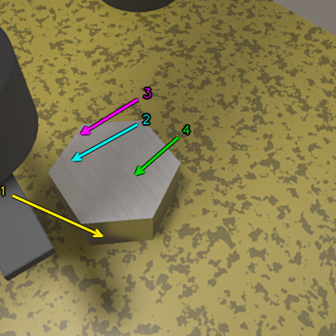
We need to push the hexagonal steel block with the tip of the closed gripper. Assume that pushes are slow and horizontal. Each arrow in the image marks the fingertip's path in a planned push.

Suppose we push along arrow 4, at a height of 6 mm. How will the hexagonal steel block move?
It slides along with almost no turn.
